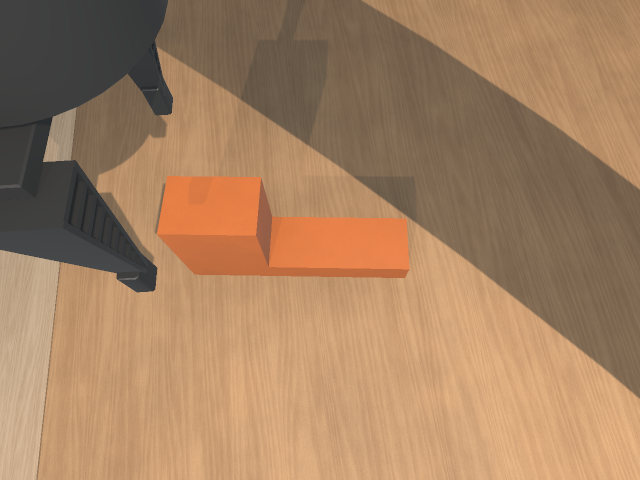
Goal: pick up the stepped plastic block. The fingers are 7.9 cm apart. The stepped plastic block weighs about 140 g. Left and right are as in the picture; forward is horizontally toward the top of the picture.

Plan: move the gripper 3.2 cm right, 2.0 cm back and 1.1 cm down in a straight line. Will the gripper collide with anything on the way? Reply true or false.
false
